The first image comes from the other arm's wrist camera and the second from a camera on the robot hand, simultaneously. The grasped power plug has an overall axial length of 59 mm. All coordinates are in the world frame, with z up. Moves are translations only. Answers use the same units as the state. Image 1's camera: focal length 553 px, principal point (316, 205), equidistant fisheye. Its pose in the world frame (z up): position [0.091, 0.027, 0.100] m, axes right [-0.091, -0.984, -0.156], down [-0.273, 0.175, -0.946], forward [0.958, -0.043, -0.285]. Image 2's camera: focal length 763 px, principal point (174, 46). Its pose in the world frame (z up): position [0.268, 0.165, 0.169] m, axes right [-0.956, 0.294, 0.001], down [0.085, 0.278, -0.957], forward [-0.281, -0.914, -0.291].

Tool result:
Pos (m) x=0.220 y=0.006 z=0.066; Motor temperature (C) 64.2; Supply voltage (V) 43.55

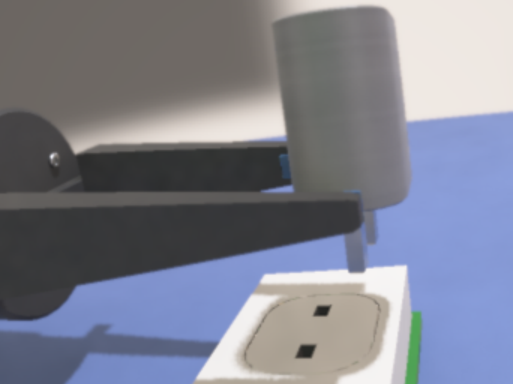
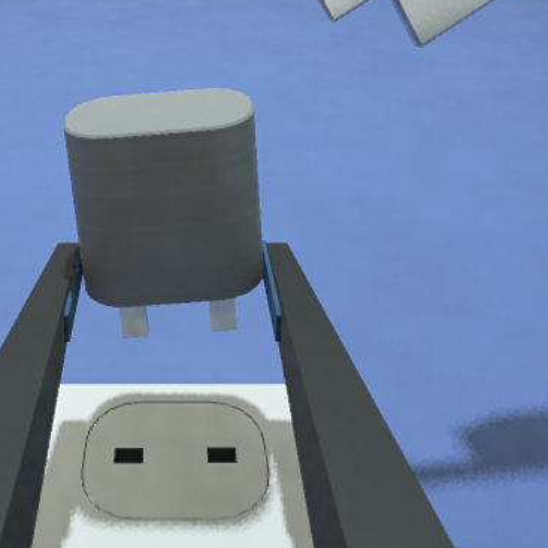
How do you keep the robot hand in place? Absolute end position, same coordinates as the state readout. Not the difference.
x=0.220 y=0.006 z=0.066
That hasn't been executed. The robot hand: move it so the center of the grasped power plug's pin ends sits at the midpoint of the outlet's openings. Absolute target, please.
x=0.226 y=0.022 z=0.044
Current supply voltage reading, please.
43.55 V
